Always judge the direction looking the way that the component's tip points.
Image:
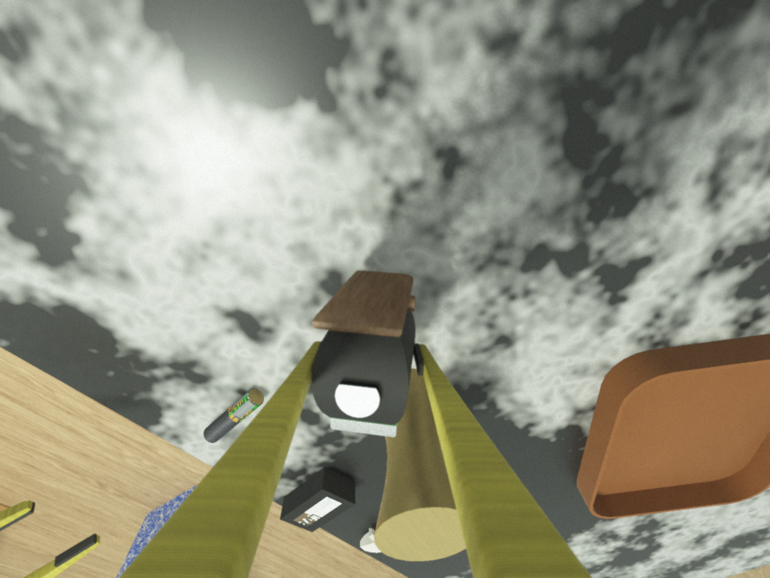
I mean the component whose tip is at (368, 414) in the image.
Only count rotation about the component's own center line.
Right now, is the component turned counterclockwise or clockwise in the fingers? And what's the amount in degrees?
Clockwise, 9 degrees
